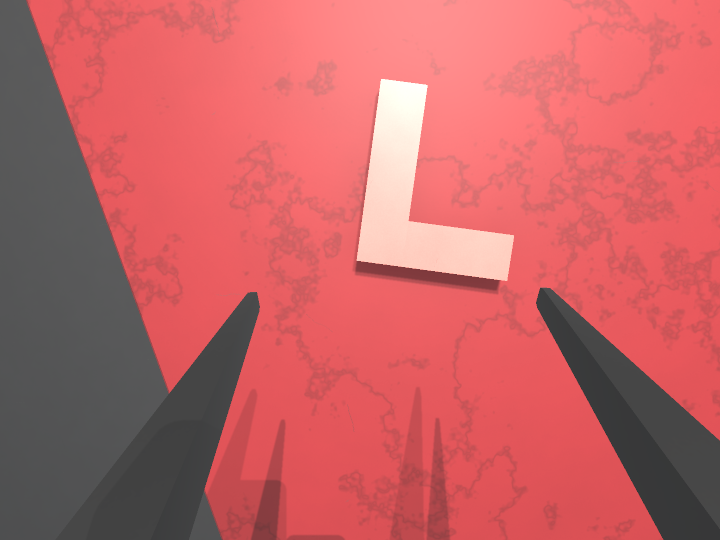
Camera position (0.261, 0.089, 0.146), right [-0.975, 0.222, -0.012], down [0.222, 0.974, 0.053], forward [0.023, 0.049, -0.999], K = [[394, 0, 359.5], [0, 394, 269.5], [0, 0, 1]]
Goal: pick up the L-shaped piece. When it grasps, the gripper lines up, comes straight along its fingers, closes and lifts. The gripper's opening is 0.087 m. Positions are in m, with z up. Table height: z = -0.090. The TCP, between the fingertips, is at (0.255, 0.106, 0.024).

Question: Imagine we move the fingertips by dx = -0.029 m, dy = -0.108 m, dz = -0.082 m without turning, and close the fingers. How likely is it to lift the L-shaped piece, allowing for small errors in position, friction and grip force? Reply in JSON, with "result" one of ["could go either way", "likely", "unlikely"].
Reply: {"result": "unlikely"}
